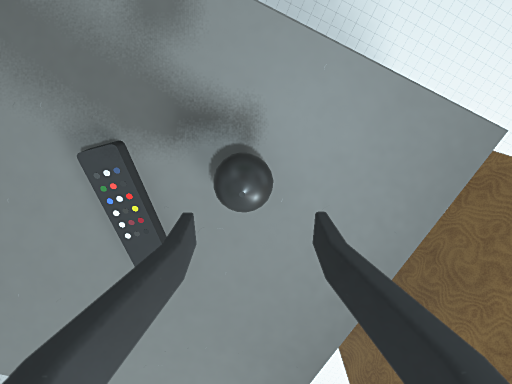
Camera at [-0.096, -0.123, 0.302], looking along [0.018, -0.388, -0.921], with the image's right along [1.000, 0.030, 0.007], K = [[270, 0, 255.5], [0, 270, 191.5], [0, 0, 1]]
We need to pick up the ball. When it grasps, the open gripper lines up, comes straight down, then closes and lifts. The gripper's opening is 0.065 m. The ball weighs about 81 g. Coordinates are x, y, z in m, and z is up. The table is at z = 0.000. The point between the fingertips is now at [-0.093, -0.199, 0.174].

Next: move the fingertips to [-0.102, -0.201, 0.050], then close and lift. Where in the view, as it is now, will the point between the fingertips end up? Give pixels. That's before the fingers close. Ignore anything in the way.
[245, 164]

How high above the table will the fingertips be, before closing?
0.050 m

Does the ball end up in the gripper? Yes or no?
No

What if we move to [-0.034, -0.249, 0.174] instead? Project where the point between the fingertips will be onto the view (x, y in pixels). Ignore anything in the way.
[347, 301]

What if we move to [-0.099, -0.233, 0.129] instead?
[245, 237]

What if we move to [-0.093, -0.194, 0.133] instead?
[254, 191]

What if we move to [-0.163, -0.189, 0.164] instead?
[131, 201]

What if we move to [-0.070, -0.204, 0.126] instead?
[287, 202]

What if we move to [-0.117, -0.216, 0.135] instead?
[220, 220]

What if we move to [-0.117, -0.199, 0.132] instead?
[219, 197]

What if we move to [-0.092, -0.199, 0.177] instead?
[258, 231]
